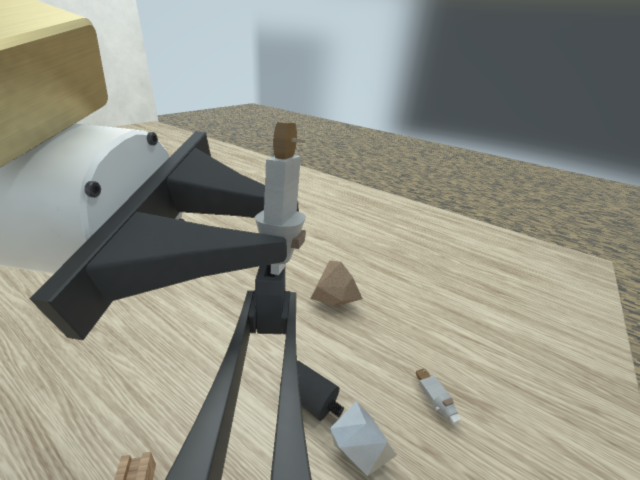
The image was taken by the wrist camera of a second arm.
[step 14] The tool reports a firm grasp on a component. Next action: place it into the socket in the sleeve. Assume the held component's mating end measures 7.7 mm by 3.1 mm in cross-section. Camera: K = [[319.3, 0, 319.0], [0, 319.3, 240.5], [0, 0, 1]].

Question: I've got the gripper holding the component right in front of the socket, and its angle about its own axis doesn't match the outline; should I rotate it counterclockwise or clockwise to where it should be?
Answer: Rotate it 14° counterclockwise.
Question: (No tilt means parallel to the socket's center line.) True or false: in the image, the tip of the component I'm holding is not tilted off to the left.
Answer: False
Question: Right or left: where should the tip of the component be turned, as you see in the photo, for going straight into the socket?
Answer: right
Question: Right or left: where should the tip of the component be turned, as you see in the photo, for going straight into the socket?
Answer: right
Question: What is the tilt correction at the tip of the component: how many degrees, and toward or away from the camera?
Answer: 4° away from the camera
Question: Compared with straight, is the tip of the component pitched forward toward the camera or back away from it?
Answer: The tip is pitched forward toward the camera.
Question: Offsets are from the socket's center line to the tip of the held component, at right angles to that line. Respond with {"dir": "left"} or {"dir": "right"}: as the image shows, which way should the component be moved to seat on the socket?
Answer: {"dir": "left"}
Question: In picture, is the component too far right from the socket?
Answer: Yes
